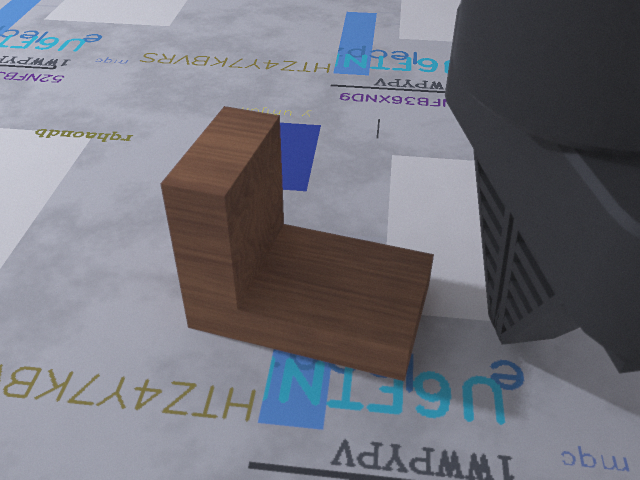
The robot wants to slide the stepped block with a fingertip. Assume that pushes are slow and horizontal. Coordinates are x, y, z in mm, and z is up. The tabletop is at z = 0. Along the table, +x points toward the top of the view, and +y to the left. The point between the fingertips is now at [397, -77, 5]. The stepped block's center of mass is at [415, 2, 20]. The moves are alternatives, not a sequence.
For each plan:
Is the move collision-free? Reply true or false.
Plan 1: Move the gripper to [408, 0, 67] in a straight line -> true
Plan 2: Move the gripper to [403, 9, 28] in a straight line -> false
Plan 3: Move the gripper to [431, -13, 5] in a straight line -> false
